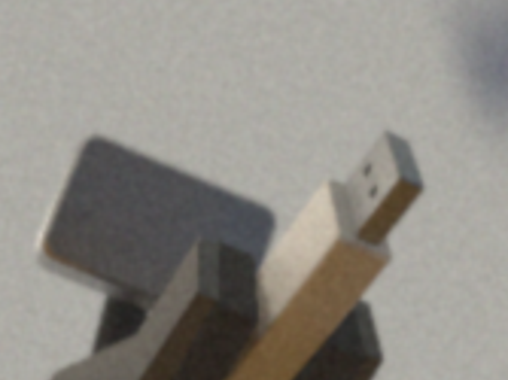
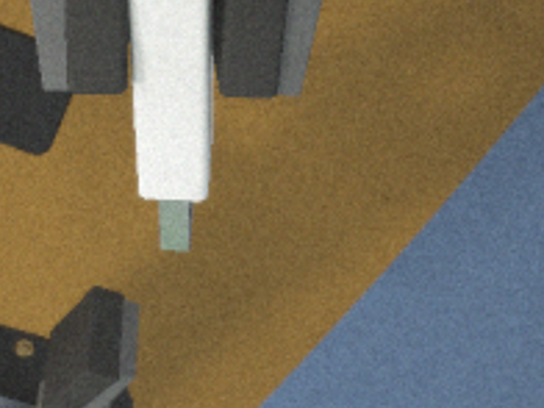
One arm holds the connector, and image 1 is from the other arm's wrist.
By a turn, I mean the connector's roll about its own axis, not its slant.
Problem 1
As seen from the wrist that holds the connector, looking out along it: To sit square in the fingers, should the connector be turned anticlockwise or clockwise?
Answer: Anticlockwise

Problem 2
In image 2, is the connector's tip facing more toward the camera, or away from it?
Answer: Away

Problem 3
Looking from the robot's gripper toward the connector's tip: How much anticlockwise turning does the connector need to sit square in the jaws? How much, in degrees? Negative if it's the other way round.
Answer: 6
